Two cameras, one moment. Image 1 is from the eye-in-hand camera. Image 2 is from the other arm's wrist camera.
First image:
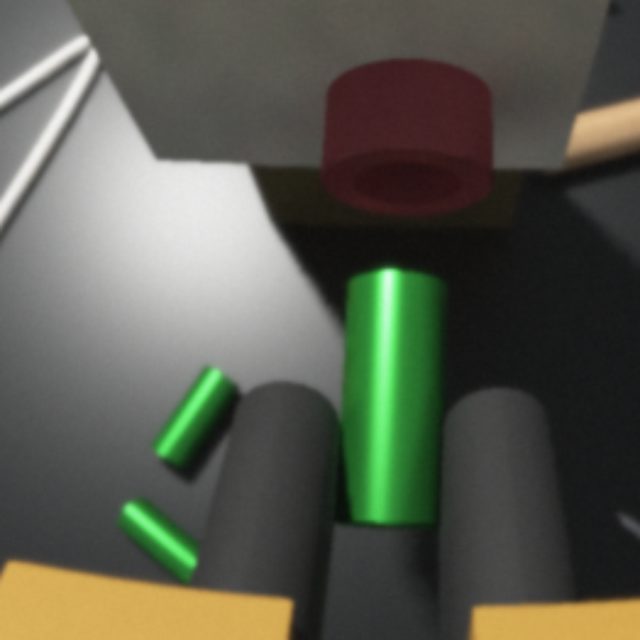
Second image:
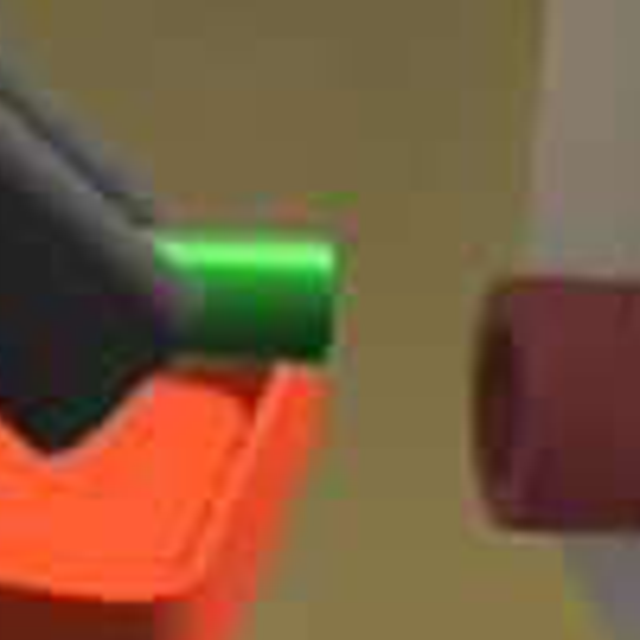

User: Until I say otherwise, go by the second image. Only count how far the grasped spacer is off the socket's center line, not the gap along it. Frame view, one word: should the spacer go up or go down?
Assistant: down

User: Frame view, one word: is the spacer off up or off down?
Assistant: up

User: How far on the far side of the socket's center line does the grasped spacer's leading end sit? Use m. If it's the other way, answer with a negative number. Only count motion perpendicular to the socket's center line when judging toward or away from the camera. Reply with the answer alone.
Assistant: -0.0025

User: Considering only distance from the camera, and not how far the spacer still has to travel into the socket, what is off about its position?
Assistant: It is too close to the camera

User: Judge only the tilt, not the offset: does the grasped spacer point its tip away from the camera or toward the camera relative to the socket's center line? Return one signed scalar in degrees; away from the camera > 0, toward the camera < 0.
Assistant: 0.0
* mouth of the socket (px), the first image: (407, 184)
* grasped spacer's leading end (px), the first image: (397, 286)
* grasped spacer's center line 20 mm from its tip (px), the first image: (389, 478)
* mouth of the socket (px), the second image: (500, 402)
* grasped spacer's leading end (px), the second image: (320, 300)
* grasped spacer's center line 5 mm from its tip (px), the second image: (257, 298)
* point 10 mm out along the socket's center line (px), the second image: (376, 399)
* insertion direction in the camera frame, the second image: [1.00, 0.03, 0.06]
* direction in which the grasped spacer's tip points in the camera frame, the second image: [1.00, 0.03, 0.06]
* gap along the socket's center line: 0.0151 m
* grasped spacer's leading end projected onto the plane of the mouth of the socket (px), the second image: (508, 305)
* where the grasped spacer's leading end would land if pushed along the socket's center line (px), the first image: (401, 155)

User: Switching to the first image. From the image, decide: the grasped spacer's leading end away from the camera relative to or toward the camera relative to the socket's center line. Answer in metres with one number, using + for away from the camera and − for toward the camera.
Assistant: -0.0081

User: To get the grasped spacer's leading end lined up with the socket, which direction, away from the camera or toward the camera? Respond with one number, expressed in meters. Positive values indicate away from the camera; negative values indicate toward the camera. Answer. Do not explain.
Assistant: +0.0081
